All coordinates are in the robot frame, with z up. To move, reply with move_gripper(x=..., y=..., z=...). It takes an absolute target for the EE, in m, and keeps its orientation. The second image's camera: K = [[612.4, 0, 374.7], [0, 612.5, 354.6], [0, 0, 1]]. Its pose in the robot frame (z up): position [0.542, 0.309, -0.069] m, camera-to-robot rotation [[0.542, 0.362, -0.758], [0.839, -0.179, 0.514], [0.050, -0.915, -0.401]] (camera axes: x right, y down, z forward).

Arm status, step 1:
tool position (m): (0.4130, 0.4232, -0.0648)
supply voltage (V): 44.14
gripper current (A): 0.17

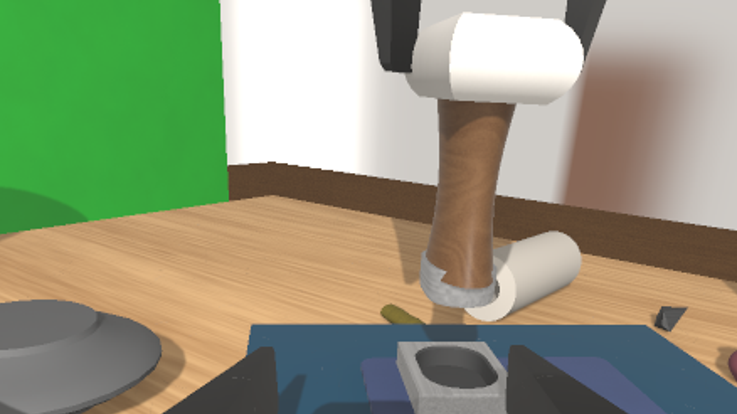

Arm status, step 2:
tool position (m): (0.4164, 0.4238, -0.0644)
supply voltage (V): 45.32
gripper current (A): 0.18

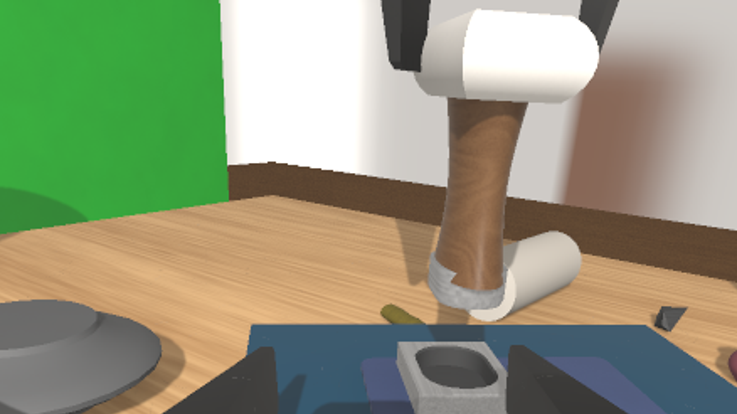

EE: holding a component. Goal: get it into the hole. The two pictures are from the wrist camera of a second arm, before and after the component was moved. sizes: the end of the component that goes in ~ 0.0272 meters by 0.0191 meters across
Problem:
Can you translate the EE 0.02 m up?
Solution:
move_gripper(x=0.4164, y=0.4238, z=-0.0444)
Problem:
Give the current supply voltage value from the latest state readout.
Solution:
45.32 V
